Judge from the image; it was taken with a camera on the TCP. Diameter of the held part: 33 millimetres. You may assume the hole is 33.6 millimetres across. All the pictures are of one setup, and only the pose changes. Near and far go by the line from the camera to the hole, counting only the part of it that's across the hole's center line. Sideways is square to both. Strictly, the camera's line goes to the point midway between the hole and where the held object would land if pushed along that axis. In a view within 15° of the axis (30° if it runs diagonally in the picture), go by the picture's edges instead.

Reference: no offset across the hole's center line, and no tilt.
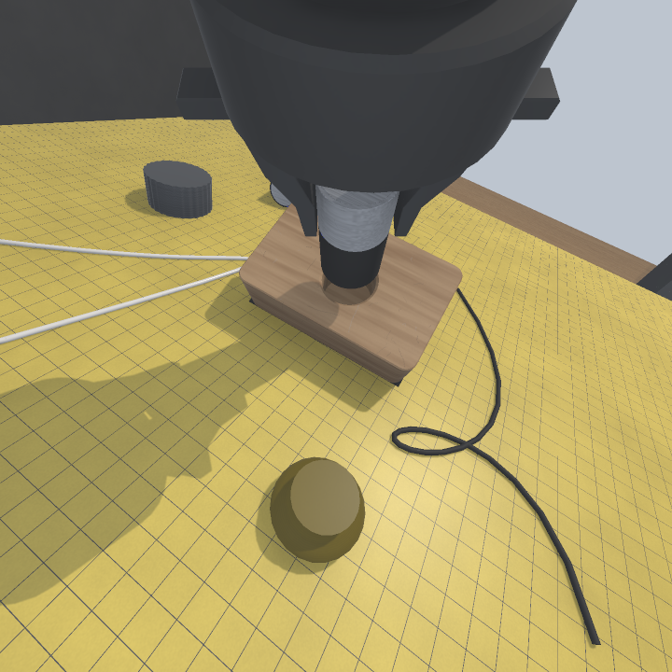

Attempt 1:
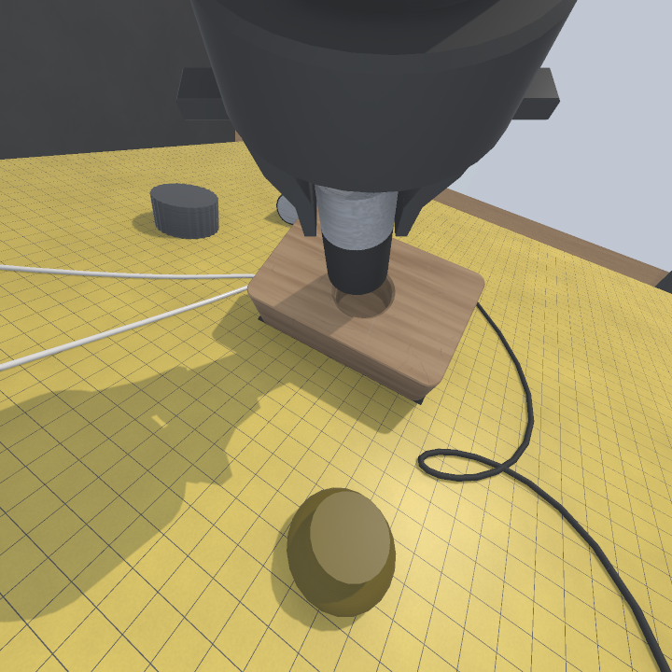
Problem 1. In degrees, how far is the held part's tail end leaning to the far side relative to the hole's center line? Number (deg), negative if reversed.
3

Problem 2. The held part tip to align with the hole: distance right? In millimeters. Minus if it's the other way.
4
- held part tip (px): [357, 270]
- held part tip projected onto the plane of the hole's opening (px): [356, 281]
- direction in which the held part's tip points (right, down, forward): [0.07, 0.42, 0.90]

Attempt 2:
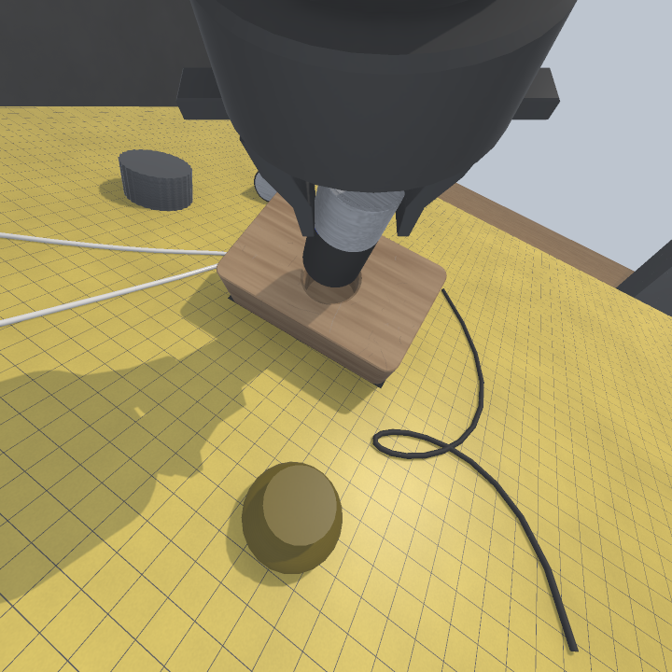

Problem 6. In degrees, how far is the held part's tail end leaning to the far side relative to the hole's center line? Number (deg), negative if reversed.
0
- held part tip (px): [332, 260]
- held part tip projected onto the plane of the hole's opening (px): [331, 273]
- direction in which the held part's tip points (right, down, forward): [-0.21, 0.29, 0.93]

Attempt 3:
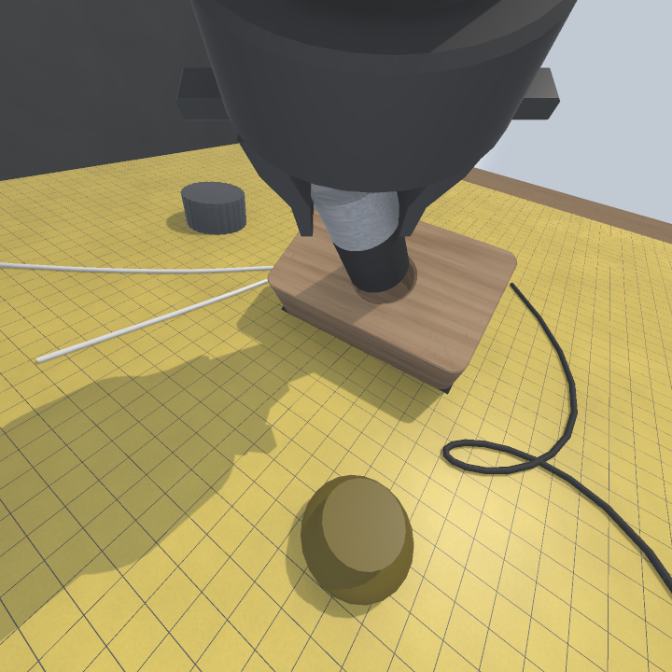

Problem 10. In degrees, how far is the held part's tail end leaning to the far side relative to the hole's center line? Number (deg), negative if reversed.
3

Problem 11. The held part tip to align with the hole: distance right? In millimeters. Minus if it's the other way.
3
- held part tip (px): [378, 266]
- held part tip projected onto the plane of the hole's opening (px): [378, 271]
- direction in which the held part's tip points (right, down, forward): [0.31, 0.39, 0.87]

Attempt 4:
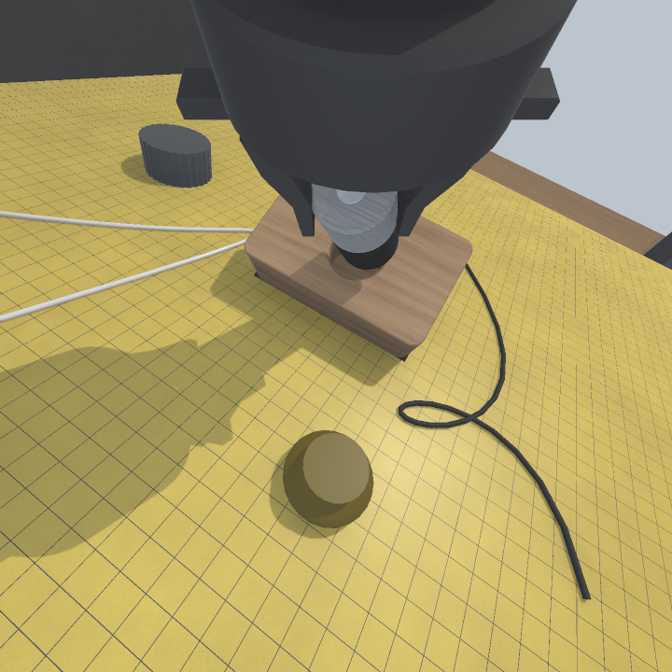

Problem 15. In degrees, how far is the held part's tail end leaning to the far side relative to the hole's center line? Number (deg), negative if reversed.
-15

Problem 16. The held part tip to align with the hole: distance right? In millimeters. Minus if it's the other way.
-5
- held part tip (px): [368, 240]
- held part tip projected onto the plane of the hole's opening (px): [366, 251]
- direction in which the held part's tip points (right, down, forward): [0.21, -0.01, 0.98]

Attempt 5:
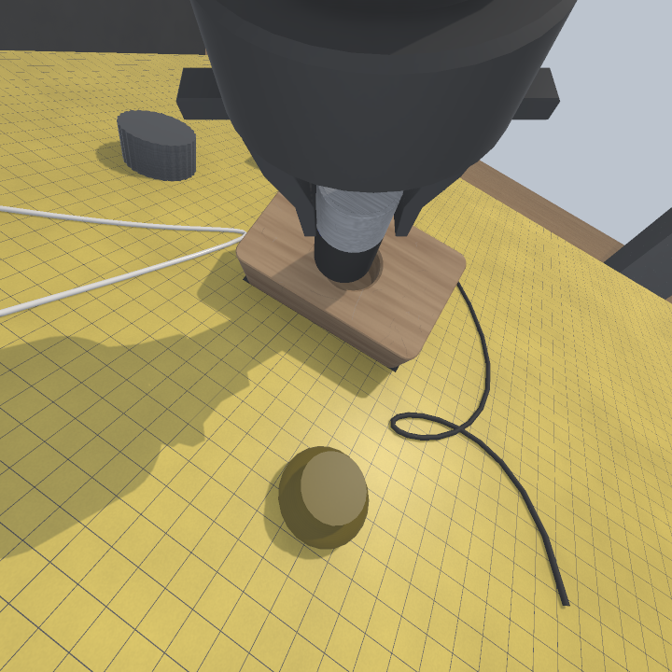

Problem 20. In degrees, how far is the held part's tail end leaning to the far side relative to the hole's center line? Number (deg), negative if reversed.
0

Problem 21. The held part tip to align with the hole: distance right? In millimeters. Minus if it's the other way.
6
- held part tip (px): [343, 255]
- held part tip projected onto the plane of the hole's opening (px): [341, 262]
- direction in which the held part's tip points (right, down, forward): [-0.08, 0.20, 0.98]

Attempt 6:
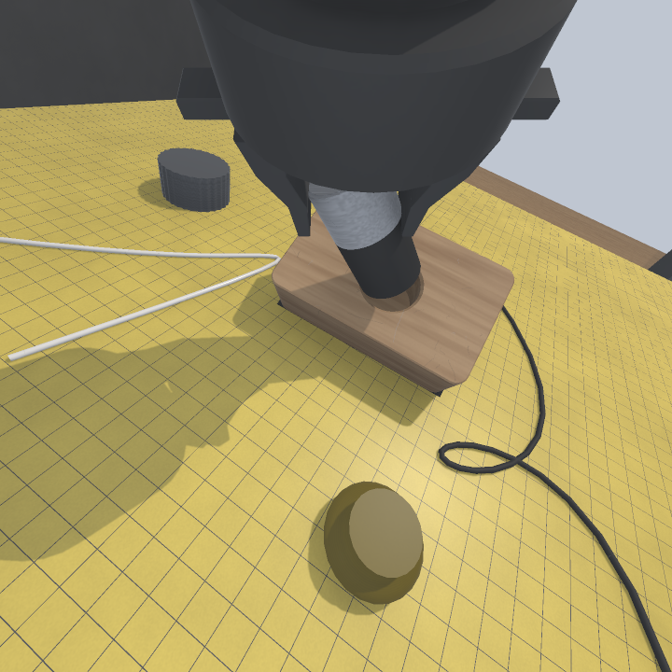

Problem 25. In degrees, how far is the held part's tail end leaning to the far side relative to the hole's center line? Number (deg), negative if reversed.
8

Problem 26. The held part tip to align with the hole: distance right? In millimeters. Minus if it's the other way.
3
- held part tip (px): [389, 274]
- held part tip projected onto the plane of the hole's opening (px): [386, 283]
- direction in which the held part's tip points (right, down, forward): [0.43, 0.51, 0.74]

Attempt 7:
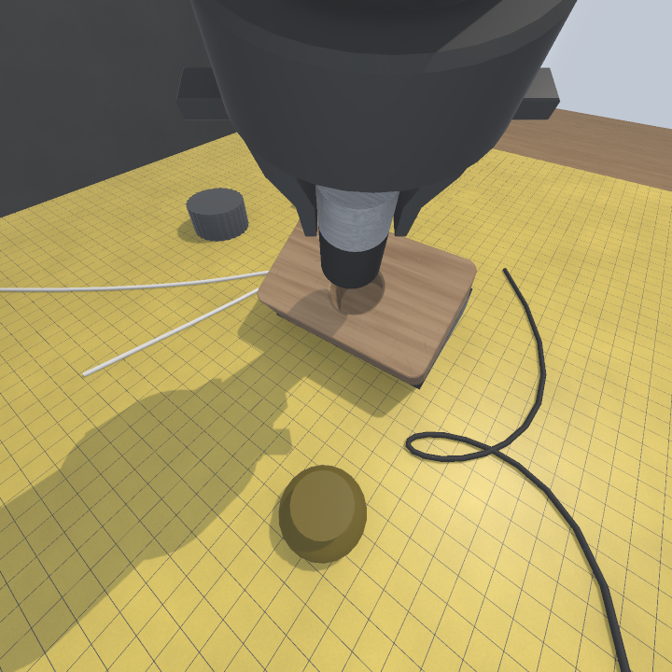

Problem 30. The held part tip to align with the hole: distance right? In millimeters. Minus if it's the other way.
-4
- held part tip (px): [350, 262]
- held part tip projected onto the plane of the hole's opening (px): [358, 279]
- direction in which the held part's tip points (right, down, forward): [0.00, 0.31, 0.95]
